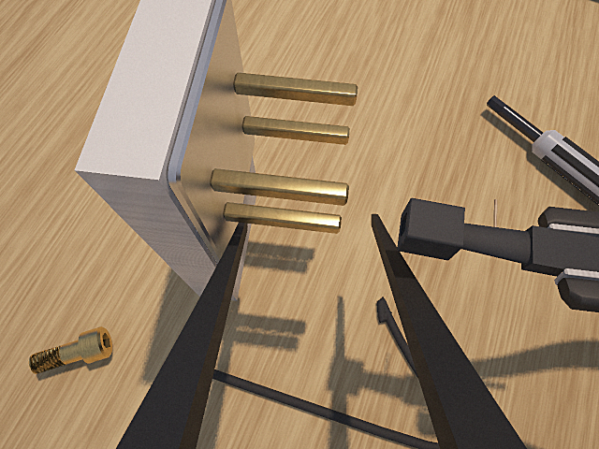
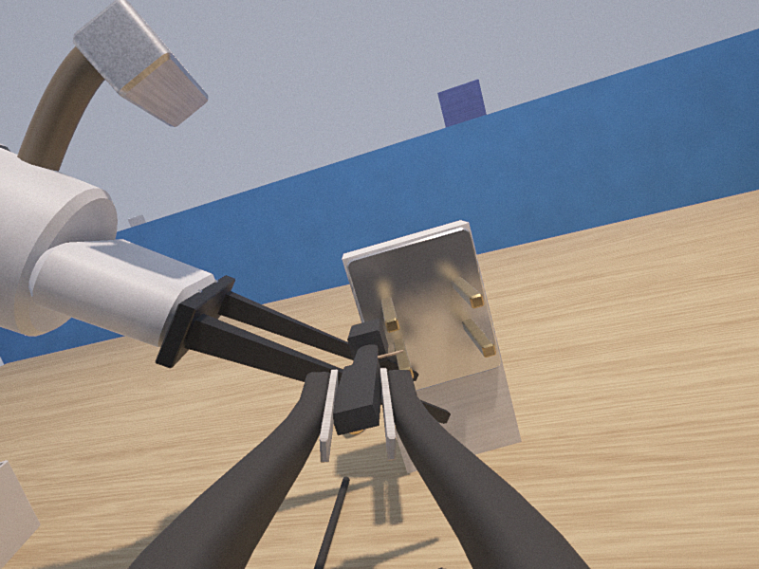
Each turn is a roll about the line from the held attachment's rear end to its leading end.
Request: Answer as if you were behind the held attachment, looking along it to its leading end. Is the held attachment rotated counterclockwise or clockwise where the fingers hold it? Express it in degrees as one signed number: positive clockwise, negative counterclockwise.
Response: -15
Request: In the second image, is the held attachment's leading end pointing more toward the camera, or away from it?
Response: Away
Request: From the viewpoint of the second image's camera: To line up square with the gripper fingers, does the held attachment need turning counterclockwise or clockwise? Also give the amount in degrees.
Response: Clockwise, 15 degrees
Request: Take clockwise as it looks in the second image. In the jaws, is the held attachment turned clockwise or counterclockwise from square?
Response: Counterclockwise
